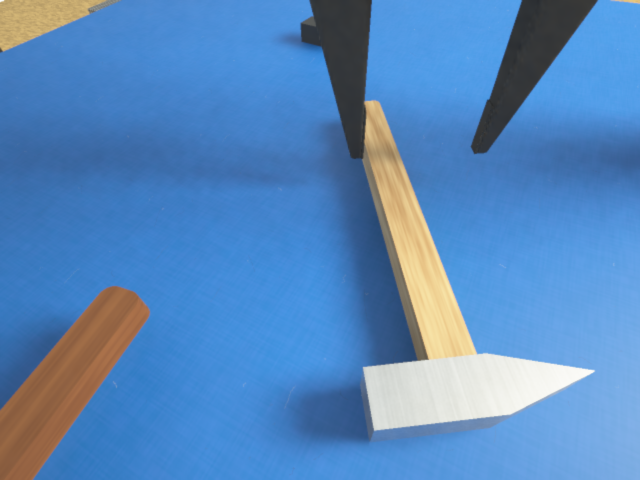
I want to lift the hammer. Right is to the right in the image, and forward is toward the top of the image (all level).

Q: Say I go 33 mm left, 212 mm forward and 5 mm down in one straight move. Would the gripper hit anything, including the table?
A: No
